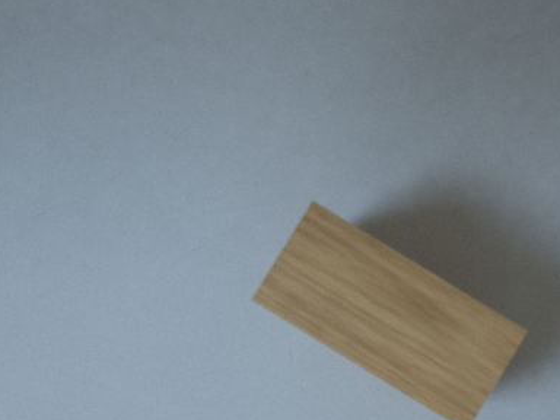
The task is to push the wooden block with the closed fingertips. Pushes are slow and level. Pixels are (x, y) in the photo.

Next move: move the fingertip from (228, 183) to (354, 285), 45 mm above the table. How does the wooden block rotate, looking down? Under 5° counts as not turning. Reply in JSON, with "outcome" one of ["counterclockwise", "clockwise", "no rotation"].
{"outcome": "no rotation"}
